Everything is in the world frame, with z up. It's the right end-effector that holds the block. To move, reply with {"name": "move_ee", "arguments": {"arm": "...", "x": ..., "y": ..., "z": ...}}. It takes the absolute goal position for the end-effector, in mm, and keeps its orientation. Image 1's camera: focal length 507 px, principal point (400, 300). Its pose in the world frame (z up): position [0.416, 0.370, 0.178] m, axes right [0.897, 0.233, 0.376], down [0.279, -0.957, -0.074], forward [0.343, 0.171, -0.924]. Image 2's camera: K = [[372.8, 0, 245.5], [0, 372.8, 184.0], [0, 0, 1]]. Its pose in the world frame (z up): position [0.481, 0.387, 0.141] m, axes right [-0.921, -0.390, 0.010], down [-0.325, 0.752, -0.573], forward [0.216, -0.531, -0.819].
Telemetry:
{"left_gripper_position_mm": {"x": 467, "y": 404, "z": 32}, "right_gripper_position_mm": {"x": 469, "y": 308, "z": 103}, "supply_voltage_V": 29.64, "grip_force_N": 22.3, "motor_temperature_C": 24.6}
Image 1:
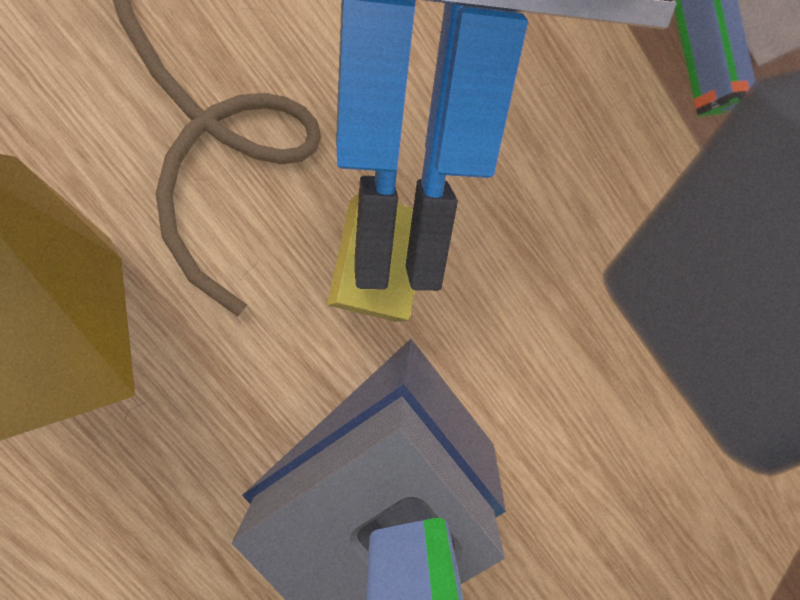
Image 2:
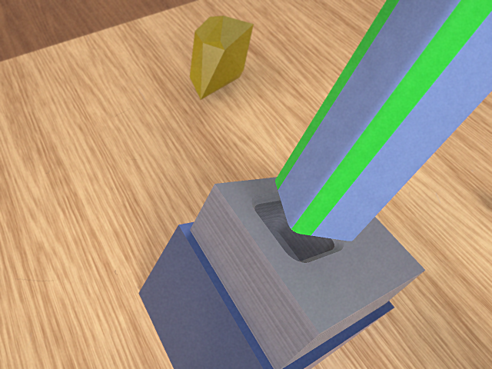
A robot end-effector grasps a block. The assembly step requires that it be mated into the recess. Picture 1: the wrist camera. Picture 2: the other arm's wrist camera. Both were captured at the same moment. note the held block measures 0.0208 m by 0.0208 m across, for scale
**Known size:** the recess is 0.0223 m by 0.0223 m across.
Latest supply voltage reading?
29.64 V
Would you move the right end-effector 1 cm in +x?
{"name": "move_ee", "arguments": {"arm": "right", "x": 479, "y": 308, "z": 103}}
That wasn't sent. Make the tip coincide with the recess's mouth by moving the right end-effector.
{"name": "move_ee", "arguments": {"arm": "right", "x": 472, "y": 307, "z": 91}}
